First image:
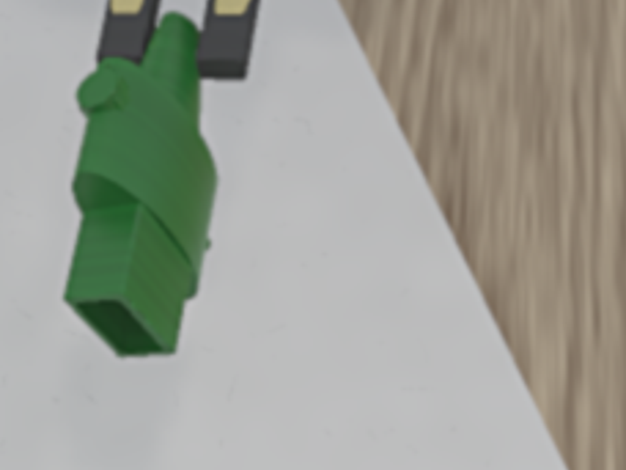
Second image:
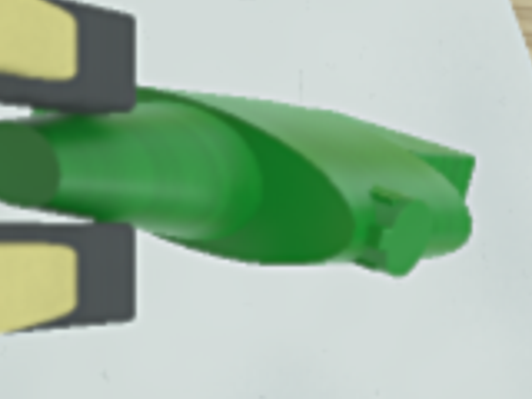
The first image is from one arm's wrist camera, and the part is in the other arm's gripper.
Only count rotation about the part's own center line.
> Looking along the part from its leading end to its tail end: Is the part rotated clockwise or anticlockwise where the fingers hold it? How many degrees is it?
anticlockwise, 18°
